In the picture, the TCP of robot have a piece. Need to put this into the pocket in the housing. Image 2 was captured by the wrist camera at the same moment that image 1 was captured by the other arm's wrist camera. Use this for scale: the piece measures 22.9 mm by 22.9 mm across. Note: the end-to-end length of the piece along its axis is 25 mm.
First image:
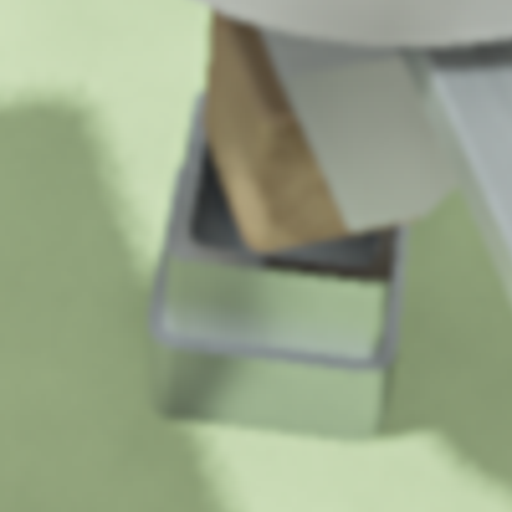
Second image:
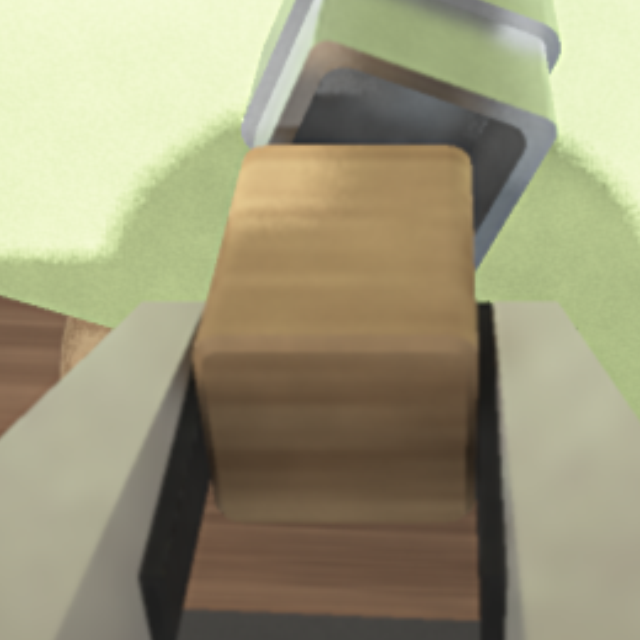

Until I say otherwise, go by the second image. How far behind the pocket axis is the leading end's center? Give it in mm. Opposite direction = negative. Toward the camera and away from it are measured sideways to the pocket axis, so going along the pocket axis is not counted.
1.6
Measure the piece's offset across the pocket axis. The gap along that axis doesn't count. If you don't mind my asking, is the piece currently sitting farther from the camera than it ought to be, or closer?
farther
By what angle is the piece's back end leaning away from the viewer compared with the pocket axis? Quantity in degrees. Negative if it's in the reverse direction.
0
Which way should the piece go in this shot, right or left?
It should go right.
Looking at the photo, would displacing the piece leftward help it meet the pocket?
No
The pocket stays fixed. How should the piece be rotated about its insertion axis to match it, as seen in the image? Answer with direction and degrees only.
clockwise 24 degrees
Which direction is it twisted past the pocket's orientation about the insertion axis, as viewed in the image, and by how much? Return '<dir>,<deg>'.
counterclockwise,24
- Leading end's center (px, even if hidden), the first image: (312, 169)
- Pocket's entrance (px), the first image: (291, 184)
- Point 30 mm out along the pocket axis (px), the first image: (308, 22)
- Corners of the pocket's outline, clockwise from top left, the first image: (210, 102), (391, 125), (375, 269), (186, 245)
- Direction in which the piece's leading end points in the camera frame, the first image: [-0.07, 0.64, 0.77]
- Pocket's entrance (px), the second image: (392, 178)
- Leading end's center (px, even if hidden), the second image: (360, 227)
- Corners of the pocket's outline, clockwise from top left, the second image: (329, 60), (535, 133), (447, 282), (255, 220)
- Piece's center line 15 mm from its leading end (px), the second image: (349, 343)
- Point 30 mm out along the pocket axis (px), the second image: (376, 417)
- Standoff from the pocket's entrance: 6.2 mm
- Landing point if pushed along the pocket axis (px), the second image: (364, 187)
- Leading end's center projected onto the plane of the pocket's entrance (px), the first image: (308, 200)
